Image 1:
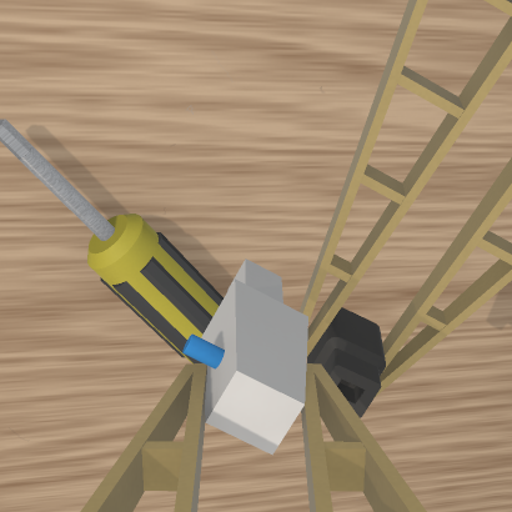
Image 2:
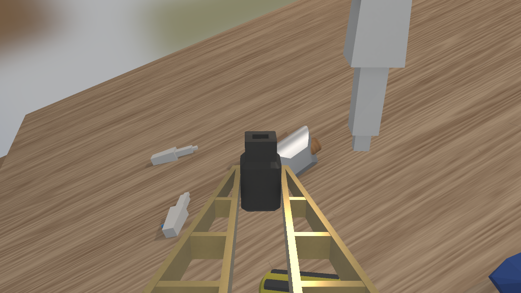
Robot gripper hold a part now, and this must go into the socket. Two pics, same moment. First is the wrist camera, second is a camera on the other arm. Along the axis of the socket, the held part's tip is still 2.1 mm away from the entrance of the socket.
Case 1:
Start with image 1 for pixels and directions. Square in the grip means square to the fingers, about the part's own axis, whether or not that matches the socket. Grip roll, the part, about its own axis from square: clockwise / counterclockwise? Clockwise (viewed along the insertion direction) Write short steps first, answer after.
Across its tip, its midline runs from (243, 266) to (265, 277)
Square in the fingers, that would run from (242, 272) to (266, 272)
So it's rolled about 29° clockwise
So: clockwise

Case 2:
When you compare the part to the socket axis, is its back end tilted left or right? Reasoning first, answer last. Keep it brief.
Tip at (254, 272)
50 mm back along its center line: (254, 406)
If it were straight, that would be at (241, 429)
The difference has a component of 14.2 px right
At about 7.92 px/mm, that's 14.2 / 7.92 = 1.8 mm
Its back end leans asin(1.8 / 50) = 2° that way, so its tip points left
So: right

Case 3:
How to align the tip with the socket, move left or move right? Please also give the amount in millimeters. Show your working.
Tip at (254, 272), socket at (348, 392)
Gap along the axis ≈ 2.1 mm
Pushed straight in, it lands at (255, 267)
Its miss has a component of 90.9 px left
Scale that way ≈ 5.66 px/mm
Offset = 90.9 / 5.66 = 16.1 mm
So: 16.1 mm right

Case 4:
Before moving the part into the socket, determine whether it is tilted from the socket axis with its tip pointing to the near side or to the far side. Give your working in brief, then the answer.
If it were straight, the part would be seen about 24° from end-on
It's seen about 20° from end-on
Its back end leans 24 - 20 = 4° to the near side, so its tip points to the far side
So: far side

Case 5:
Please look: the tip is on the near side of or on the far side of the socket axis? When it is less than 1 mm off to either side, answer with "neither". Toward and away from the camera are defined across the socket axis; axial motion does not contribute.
near side

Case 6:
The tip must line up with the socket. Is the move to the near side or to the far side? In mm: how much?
25.1 mm to the far side
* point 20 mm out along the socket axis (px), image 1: (354, 453)
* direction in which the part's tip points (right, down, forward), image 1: [0.01, -0.39, 0.92]
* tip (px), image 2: (360, 148)
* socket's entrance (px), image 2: (260, 136)
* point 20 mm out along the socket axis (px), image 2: (260, 70)
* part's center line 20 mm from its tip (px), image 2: (370, 77)
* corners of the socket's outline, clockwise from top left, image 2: (252, 134), (268, 134), (268, 138), (252, 138)
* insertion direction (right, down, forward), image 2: [0.00, 0.91, 0.42]
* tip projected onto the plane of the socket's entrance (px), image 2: (359, 155)

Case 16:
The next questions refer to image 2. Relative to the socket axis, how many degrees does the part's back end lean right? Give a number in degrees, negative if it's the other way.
+1
